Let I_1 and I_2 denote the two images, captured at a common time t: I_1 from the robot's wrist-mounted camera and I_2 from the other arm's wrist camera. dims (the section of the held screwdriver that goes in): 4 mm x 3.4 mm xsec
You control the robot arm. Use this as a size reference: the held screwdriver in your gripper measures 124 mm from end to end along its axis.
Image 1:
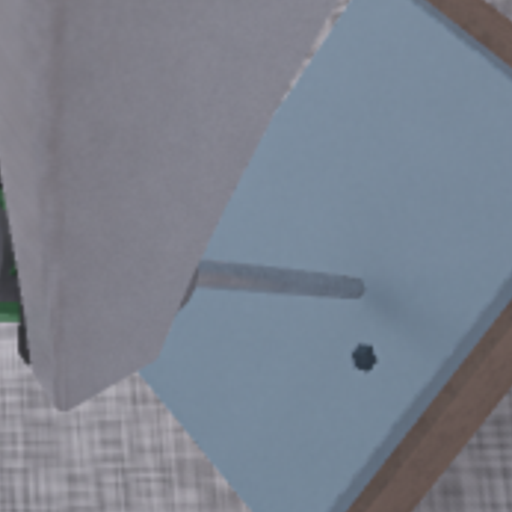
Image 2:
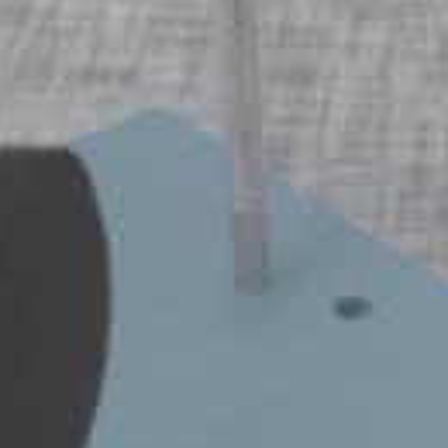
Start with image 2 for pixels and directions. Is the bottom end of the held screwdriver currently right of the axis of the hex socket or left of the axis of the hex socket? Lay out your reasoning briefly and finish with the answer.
Leading end at [252, 288], hex socket at [354, 305]
Gap along the axis ≈ 1.7 mm
Pushed straight in, it lands at [253, 300]
Its miss has a component of 101.1 px left
Scale that way ≈ 9.06 px/mm
Offset = 101.1 / 9.06 = 11.2 mm
Final answer: left
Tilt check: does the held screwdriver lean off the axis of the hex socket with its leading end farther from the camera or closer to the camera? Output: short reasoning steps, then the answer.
Leading end at [252, 288]
30 mm back along its center line: [239, 31]
If it were straight, that would be at [236, 55]
The difference has a component of 30.9 px farther from the camera
At about 4.5 px/mm, that's 30.9 / 4.5 = 6.9 mm
Its back end leans asin(6.9 / 30) = 13° that way, so its leading end points closer to the camera
Final answer: closer
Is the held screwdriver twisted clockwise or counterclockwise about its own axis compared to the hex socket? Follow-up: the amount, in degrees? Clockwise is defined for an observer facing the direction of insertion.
Unclear from this view: probably between 11° clockwise and 23° counterclockwise. I'd look again from closer, or from another side.
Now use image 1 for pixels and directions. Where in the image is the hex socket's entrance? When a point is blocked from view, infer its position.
[363, 357]
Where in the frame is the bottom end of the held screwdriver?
[355, 287]
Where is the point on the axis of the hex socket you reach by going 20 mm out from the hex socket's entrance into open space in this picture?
[294, 362]
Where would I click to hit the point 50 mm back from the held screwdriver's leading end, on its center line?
[235, 276]
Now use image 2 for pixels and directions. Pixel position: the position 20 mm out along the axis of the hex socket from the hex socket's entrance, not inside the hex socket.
[349, 155]
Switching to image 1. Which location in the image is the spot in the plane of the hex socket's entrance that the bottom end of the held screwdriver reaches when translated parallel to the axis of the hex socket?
[360, 287]
